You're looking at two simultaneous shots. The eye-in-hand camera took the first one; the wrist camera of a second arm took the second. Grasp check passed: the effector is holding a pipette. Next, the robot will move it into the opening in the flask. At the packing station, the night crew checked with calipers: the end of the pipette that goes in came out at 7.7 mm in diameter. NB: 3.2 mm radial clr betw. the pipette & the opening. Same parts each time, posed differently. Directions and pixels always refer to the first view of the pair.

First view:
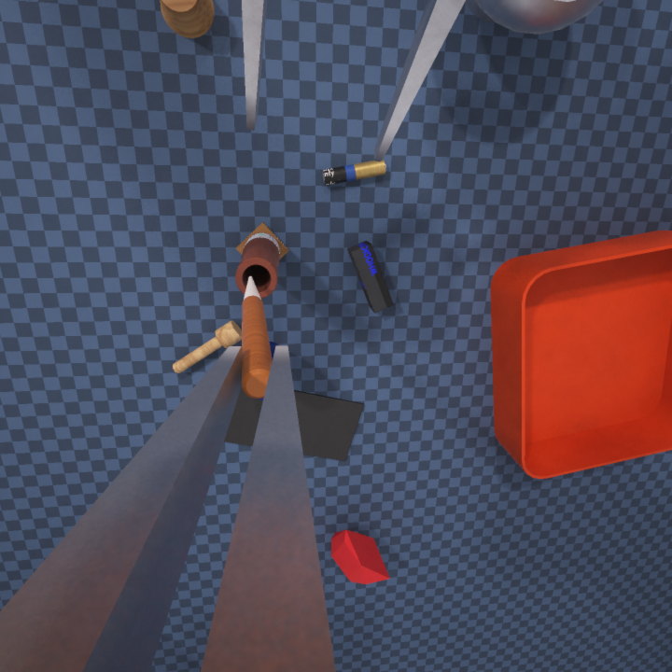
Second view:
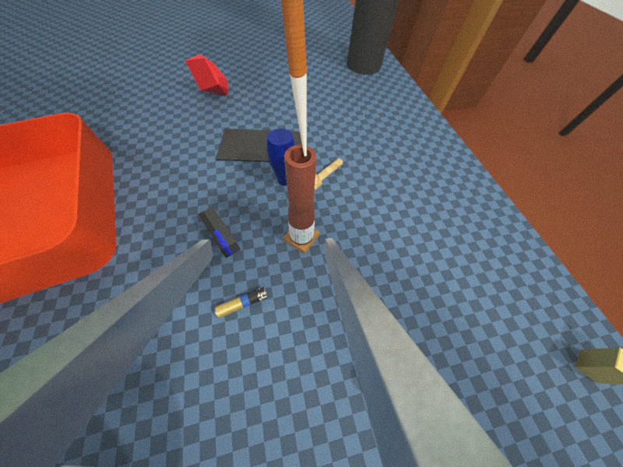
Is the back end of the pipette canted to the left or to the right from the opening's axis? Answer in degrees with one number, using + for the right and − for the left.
4
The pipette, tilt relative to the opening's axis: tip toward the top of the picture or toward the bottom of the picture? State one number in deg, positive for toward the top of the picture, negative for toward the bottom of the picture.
1
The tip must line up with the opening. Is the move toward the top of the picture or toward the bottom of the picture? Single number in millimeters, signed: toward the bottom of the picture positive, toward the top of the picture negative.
0.7
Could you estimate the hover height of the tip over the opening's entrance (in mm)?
0.2 mm

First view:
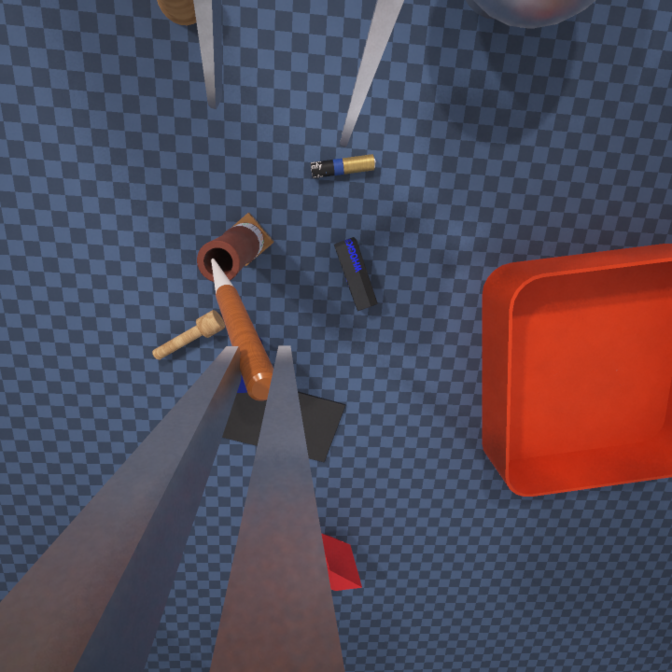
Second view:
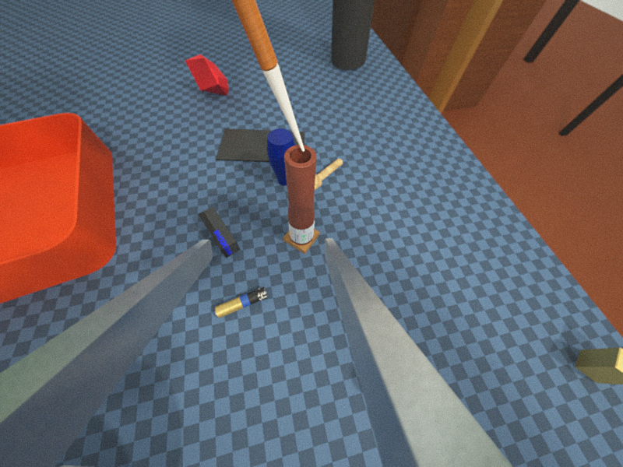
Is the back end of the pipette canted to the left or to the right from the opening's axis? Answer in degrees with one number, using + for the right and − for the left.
17
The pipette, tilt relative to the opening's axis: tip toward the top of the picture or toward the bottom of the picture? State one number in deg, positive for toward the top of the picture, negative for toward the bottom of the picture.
7
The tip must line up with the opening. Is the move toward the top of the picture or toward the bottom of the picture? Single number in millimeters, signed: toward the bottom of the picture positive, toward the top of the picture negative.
1.7
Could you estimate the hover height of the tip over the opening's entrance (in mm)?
5.0 mm

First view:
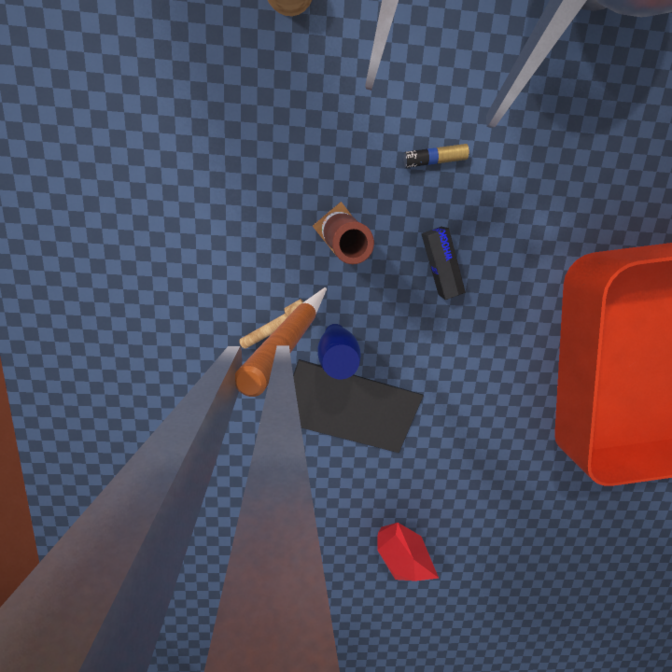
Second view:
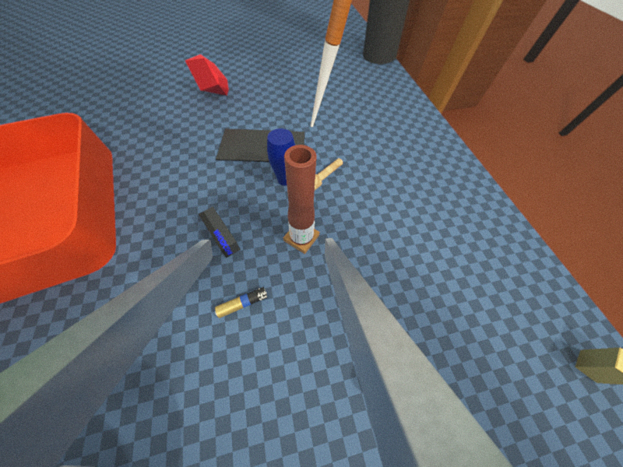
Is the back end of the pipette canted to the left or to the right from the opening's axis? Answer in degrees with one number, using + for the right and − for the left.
-11
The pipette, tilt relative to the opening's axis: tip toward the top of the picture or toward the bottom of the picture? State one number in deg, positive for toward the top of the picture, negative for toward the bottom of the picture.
-1
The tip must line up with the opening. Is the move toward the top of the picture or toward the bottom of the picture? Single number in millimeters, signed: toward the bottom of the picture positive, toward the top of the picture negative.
-22.0
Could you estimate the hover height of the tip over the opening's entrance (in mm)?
2.9 mm

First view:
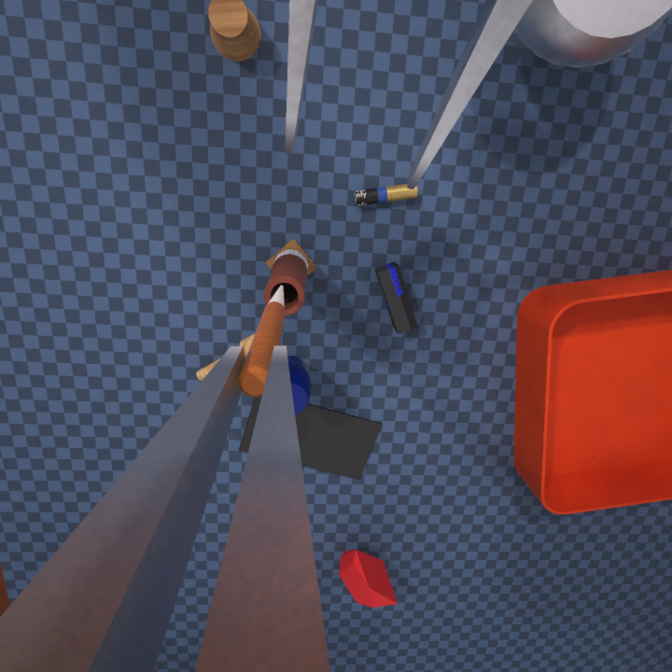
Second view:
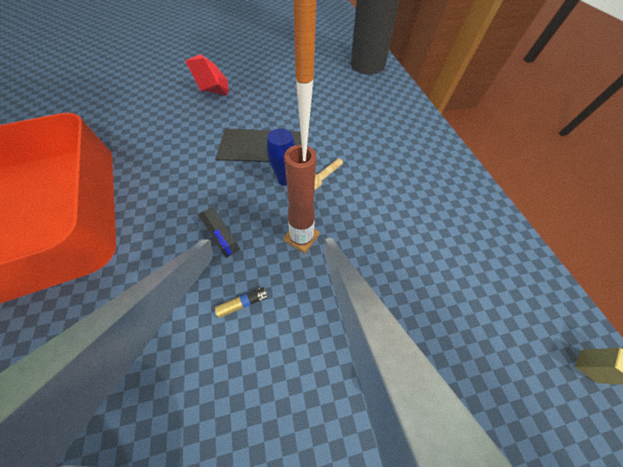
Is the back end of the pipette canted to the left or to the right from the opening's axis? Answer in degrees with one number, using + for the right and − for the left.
0
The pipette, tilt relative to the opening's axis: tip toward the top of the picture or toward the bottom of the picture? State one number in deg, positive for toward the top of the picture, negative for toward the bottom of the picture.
0
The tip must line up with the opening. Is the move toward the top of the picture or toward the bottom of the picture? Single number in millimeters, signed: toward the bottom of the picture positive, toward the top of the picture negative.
4.9
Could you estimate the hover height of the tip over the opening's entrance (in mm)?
0.2 mm

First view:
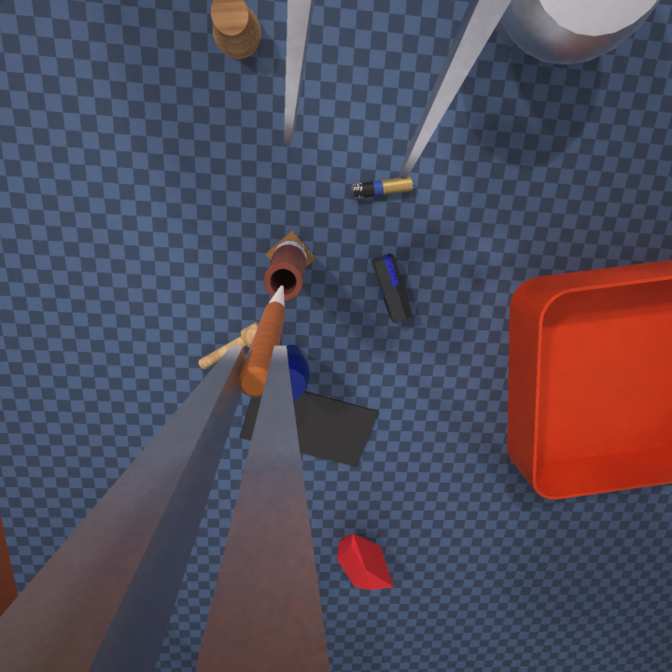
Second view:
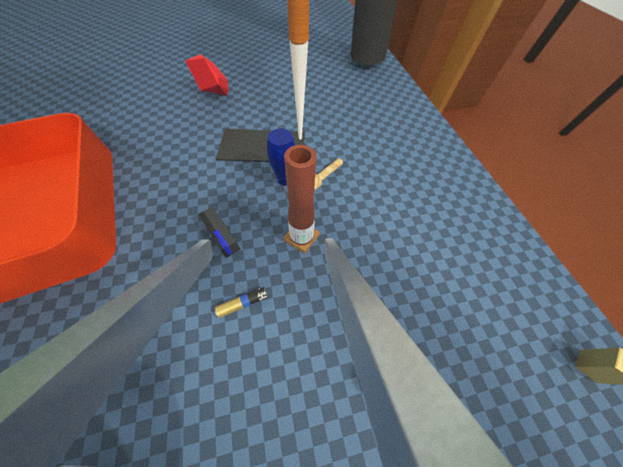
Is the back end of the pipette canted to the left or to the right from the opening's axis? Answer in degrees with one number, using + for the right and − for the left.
0
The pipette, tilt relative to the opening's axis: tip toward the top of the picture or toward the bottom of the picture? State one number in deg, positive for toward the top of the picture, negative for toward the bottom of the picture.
0
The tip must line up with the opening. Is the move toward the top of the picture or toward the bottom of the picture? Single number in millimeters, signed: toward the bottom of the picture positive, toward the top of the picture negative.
0.0
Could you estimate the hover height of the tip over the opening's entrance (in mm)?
13.0 mm

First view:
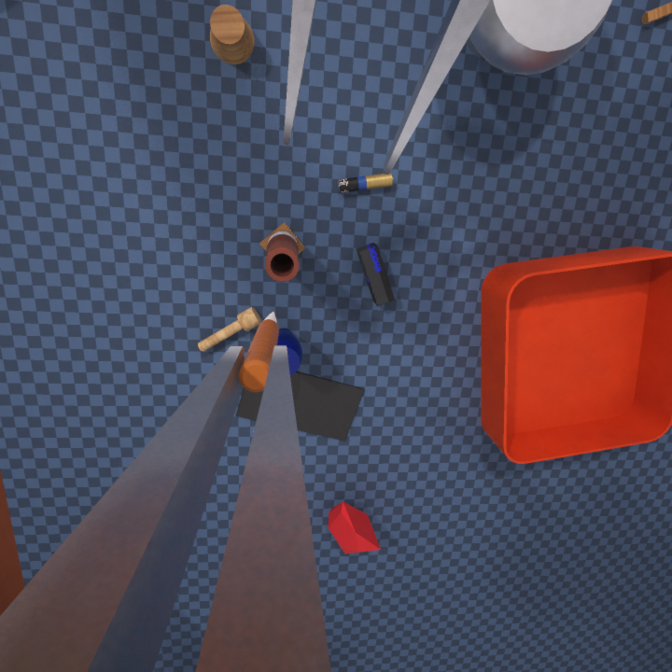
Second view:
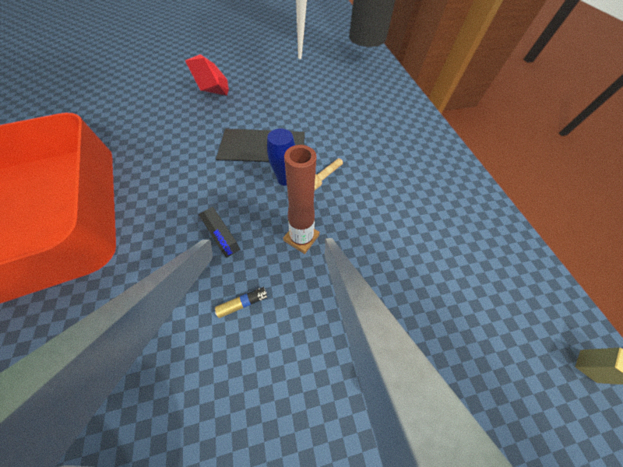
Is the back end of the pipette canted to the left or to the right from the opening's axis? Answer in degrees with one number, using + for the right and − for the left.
0
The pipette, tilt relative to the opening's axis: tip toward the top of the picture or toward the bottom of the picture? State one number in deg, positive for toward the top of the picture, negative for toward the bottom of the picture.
-8
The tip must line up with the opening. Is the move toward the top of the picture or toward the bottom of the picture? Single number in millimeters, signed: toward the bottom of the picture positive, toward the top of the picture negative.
-17.1
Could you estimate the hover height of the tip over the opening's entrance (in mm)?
46.9 mm
